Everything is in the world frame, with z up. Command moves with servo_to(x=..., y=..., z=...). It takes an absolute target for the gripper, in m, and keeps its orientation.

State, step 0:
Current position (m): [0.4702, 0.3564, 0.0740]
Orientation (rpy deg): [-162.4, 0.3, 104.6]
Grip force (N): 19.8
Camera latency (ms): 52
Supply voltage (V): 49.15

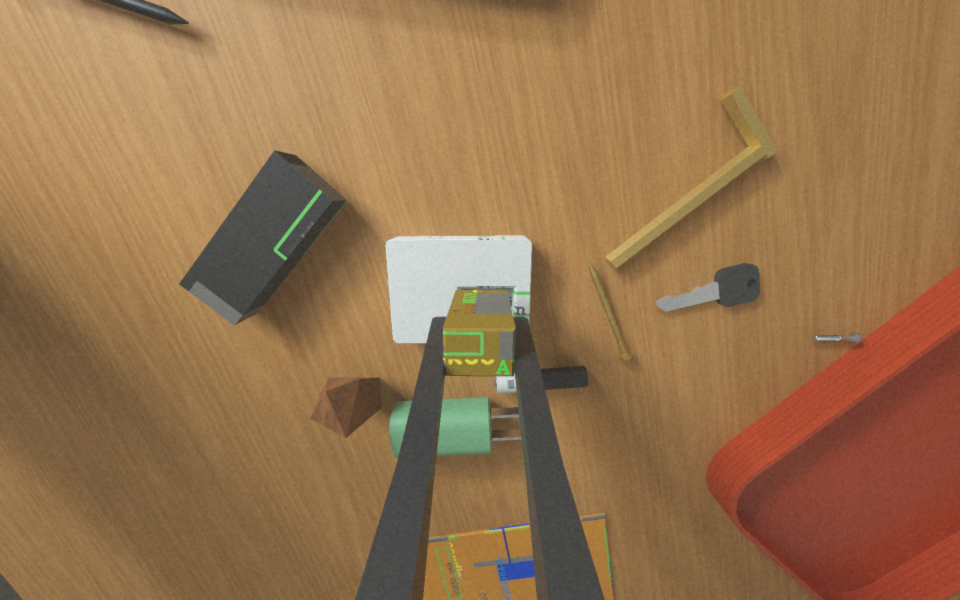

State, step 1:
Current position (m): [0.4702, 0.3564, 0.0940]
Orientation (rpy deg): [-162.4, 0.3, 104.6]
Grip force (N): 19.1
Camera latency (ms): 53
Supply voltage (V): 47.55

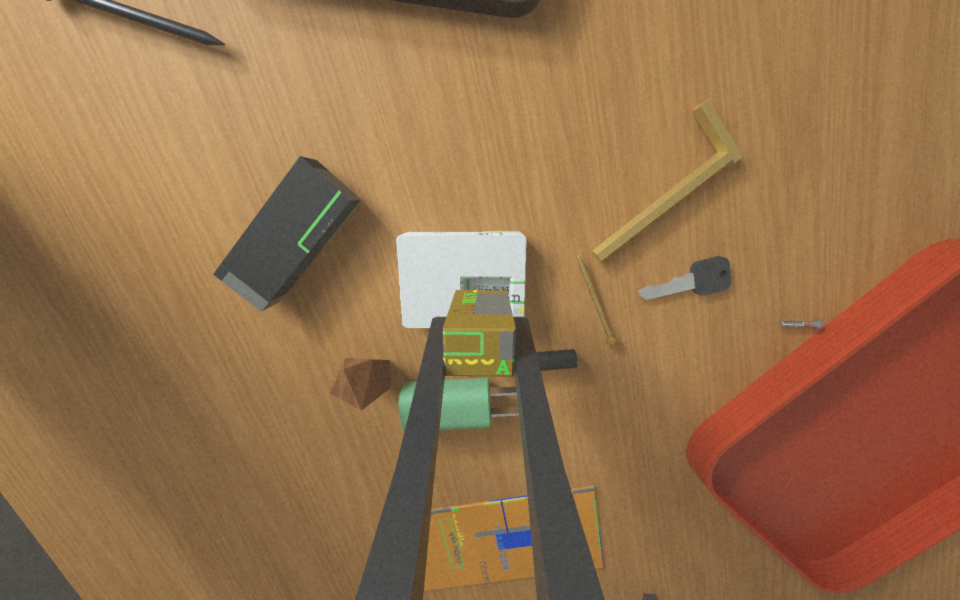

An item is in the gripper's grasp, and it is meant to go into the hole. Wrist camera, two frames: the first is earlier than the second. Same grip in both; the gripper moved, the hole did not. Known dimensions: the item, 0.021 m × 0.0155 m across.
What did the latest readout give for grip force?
19.1 N
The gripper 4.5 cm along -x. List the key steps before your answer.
Now at [0.4702, 0.3564, 0.0940]
Move by [-0.0450, 0.0000, 0.0000]
x: 0.4702 - 0.0450 = 0.4252
y: 0.3564 + 0.0000 = 0.3564
z: 0.0940 + 0.0000 = 0.0940
=> servo_to(x=0.4252, y=0.3564, z=0.0940)
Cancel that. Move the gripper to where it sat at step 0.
servo_to(x=0.4702, y=0.3564, z=0.0740)
